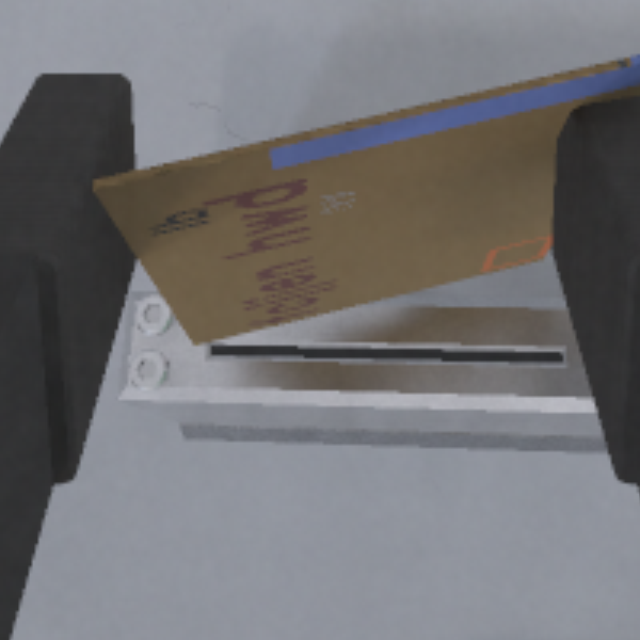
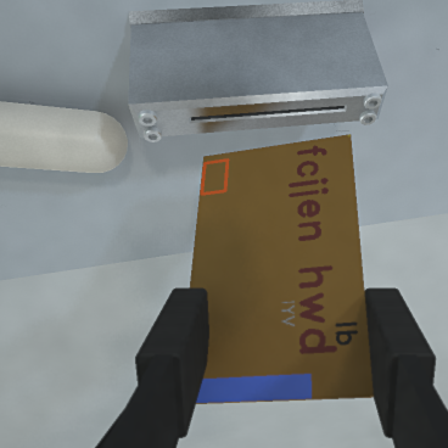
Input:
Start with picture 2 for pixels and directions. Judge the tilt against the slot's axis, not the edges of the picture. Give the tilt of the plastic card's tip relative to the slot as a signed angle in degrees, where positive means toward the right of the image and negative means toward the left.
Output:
+8.0°
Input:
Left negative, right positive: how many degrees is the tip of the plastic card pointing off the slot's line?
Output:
8.0°
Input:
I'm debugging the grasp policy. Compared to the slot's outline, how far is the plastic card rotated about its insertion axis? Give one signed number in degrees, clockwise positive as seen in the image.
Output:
-15.8°
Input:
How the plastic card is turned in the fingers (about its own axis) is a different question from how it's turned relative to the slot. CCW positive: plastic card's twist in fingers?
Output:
+13.4°
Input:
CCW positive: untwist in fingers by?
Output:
-13.4°
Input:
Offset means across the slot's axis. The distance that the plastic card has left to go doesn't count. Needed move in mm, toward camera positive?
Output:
6 mm
